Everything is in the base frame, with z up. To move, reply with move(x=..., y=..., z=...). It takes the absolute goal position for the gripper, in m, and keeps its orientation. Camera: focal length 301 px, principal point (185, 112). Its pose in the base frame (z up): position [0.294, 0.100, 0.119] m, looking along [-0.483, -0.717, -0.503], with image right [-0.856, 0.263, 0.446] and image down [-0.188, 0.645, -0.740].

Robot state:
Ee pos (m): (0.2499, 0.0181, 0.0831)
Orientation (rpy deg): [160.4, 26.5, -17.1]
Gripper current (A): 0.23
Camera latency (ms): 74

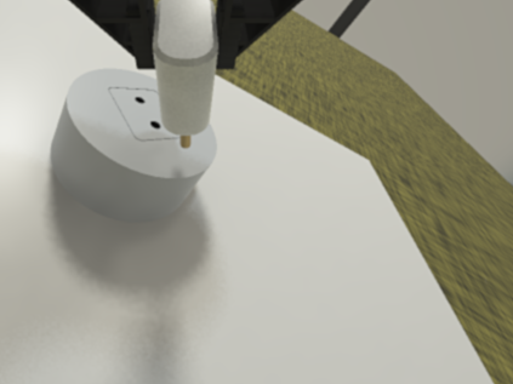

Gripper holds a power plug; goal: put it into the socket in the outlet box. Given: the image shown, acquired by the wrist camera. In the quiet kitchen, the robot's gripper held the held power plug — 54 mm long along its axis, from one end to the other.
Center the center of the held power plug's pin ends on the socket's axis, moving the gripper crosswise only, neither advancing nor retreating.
move(x=0.2555, y=-0.0089, z=0.0831)
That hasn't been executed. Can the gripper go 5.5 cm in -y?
move(x=0.2499, y=-0.0369, z=0.0831)
